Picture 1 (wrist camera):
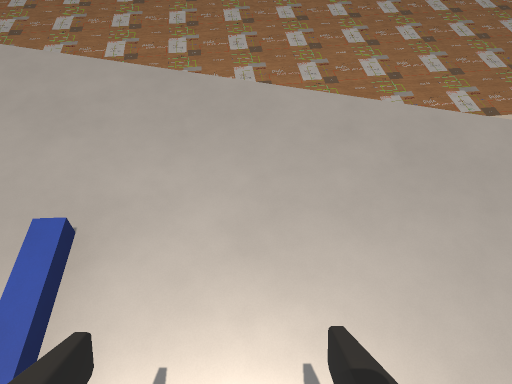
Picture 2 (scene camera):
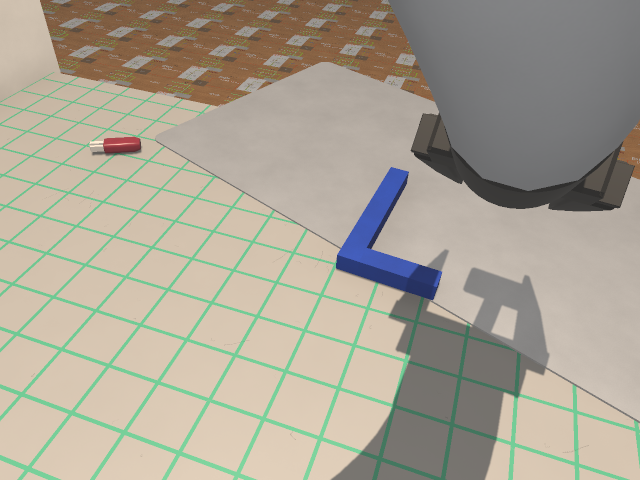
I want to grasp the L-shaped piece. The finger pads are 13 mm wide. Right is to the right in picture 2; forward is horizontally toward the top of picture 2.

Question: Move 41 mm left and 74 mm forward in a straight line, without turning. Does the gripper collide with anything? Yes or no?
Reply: No
